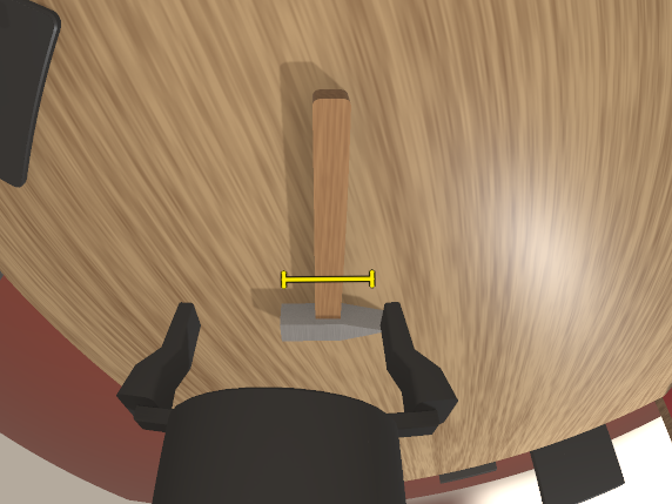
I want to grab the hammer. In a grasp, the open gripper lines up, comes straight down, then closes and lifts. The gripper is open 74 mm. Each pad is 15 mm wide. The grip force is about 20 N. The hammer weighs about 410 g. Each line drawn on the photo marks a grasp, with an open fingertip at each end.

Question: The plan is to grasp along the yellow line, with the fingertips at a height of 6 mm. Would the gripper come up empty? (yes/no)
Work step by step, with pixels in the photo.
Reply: Open fingertips: (283, 279) and (372, 278)
Way in: clear.
The fingers overlap it by 12 mm from their tips.
Width at the pads: 21 mm
Once gripped, the pads press on it head-on.
Weight: about 410 g
Center of mass: (324, 312), 37 mm horizontally from the middle of where it's gripped
The pads can hold that.
Answer: no
